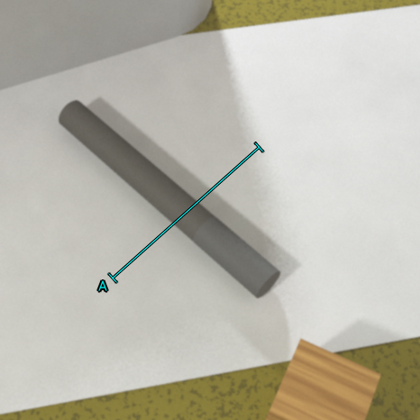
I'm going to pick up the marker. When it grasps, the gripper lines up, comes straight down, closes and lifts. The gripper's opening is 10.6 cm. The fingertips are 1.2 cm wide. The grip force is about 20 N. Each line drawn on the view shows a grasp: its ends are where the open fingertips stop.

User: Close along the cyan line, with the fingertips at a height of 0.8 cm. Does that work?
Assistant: Yes
